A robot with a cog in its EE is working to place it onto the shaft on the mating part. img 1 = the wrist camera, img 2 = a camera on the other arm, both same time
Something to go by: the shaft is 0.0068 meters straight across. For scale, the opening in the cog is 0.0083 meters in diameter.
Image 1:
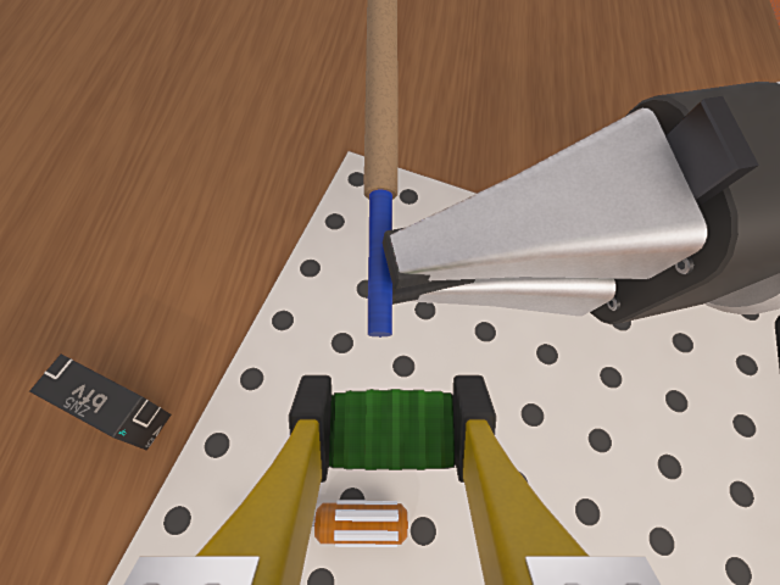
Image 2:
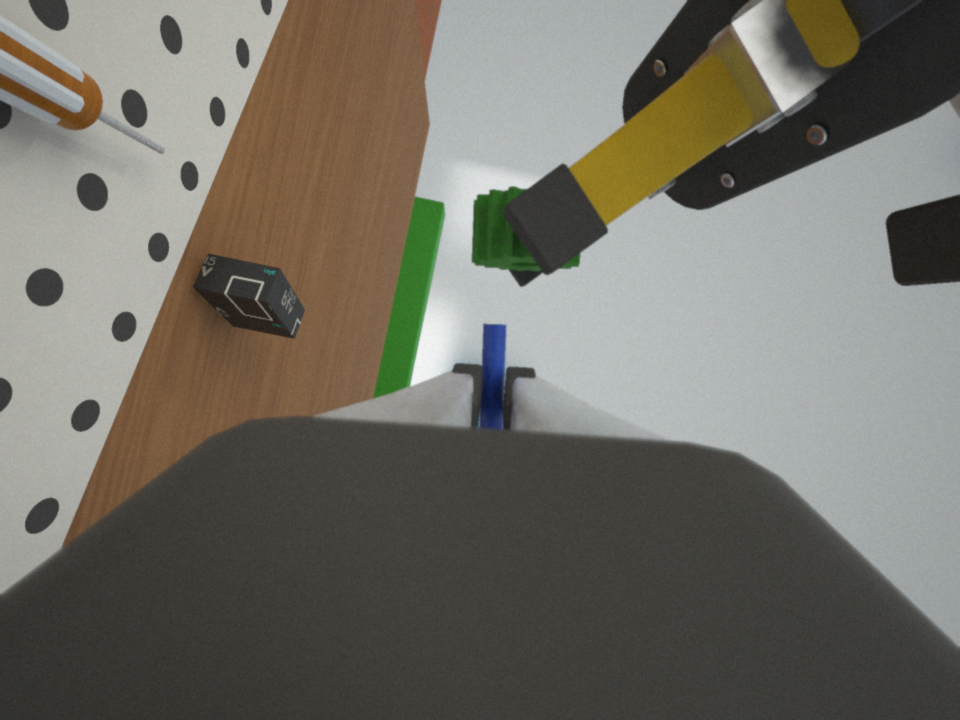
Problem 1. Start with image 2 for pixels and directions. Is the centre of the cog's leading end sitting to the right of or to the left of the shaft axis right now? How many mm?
Right, 7.8 mm

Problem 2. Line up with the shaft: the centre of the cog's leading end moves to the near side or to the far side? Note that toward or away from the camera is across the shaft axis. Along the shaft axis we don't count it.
Far side

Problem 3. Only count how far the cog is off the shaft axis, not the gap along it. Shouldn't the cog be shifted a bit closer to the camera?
No

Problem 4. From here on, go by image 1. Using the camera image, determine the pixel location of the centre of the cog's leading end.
(392, 394)

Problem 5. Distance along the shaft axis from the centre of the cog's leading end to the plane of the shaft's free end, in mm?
16.5 mm

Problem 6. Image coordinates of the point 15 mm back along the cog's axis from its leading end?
(392, 459)

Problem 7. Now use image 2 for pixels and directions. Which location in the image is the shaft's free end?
(494, 324)

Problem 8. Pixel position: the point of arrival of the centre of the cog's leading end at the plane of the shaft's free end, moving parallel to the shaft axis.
(522, 324)

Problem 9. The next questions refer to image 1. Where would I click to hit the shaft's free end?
(379, 334)

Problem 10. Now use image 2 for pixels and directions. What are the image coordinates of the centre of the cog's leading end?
(525, 264)

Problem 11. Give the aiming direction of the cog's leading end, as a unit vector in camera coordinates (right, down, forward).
[-0.03, 0.99, 0.10]

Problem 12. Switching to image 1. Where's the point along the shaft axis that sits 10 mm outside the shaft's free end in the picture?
(379, 372)

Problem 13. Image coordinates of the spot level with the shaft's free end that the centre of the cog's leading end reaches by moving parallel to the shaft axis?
(392, 328)

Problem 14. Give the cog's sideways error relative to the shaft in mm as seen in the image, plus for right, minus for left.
+3.3 mm
